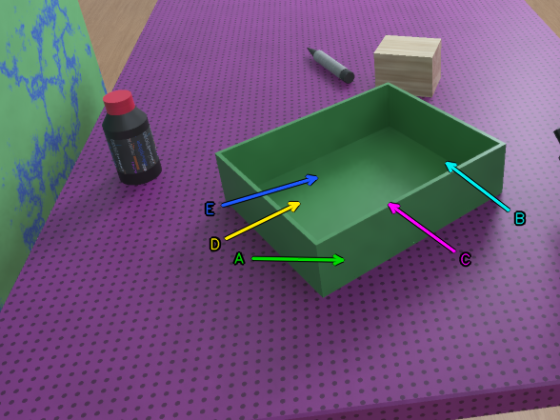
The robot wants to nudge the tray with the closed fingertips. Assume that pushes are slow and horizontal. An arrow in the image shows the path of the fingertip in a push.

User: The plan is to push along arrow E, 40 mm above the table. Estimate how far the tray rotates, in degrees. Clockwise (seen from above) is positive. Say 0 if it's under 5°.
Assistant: 0
